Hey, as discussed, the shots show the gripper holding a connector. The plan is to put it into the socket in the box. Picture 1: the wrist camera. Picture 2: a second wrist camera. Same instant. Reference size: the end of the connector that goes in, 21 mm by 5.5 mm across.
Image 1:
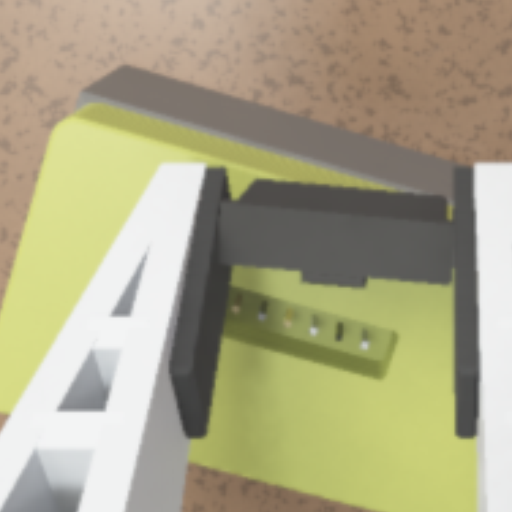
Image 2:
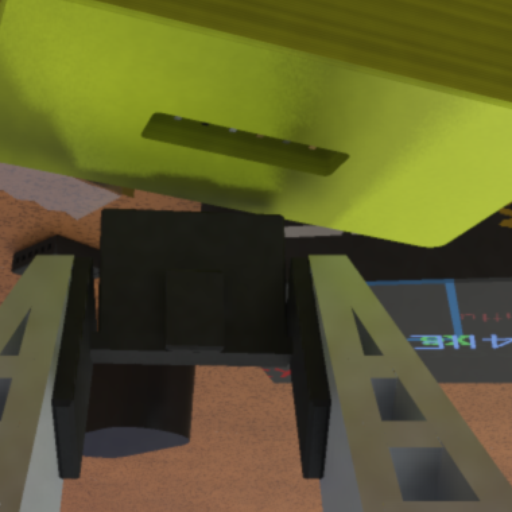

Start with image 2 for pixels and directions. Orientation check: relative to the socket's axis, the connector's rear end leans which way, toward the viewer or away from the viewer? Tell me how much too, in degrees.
away, 1 degree
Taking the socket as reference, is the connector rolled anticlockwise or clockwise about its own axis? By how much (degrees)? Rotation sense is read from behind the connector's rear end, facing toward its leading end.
anticlockwise, 12 degrees
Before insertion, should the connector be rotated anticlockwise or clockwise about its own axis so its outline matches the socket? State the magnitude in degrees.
clockwise, 12 degrees
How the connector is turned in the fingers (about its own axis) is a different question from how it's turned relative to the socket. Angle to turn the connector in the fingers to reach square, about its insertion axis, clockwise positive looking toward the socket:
-6°
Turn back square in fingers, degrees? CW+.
-6°
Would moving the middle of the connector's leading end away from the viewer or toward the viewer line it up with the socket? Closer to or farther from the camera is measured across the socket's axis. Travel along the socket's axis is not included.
toward
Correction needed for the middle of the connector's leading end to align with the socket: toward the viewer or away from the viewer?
toward
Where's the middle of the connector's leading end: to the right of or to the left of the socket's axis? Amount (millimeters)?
left, 5.4 mm
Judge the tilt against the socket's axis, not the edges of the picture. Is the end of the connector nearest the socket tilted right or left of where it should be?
left
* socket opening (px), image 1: (300, 331)
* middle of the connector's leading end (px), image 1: (348, 211)
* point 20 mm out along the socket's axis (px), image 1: (293, 395)
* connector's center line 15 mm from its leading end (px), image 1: (337, 240)
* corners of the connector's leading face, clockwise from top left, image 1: (253, 177), (447, 195), (442, 245), (249, 226)
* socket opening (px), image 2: (245, 145)
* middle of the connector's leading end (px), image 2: (191, 219)
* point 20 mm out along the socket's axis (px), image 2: (234, 328)
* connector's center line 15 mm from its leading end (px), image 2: (191, 344)
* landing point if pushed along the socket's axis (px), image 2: (193, 198)
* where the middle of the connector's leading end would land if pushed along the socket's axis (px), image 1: (348, 206)
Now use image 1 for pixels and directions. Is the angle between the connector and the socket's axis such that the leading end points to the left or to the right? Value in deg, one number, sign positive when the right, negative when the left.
4
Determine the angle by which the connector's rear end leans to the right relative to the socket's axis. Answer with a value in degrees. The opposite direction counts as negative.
-4
